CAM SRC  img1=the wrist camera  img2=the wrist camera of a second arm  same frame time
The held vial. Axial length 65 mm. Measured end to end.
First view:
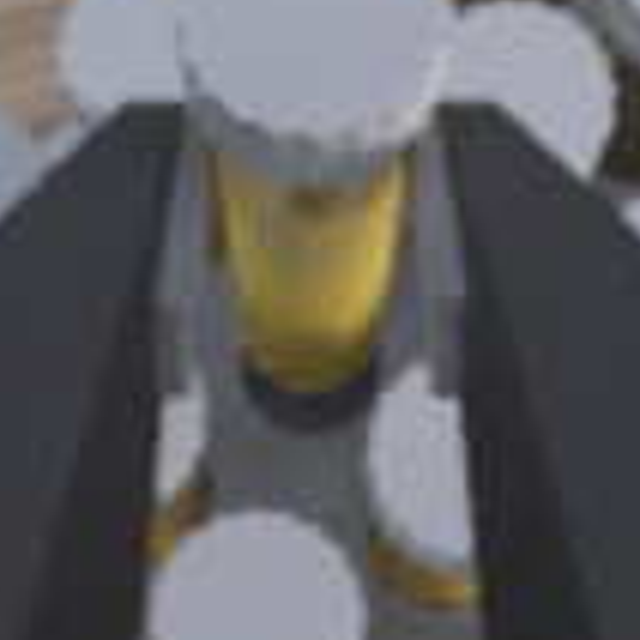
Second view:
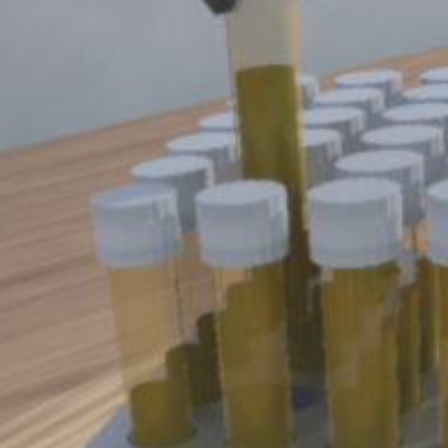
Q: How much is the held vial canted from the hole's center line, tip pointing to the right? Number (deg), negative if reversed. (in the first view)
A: 0
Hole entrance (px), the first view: (310,363)
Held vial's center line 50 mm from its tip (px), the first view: (311,107)
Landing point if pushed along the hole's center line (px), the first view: (311,360)
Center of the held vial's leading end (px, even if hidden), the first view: (311,322)
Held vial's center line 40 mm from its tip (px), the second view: (262,41)
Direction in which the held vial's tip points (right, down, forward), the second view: [0.11, 0.88, 0.46]
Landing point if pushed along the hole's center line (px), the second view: (287,397)
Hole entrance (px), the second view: (288,398)
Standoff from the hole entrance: 13.1 mm
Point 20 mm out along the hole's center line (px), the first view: (310,304)
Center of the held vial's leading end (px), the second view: (282,317)
